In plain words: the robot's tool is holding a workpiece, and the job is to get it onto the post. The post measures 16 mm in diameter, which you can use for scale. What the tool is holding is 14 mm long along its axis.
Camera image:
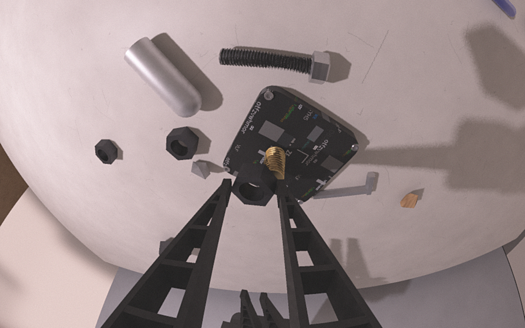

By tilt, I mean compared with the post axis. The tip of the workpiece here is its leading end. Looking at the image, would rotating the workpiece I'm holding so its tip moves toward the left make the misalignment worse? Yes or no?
No
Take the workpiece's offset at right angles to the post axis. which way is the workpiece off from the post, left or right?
left
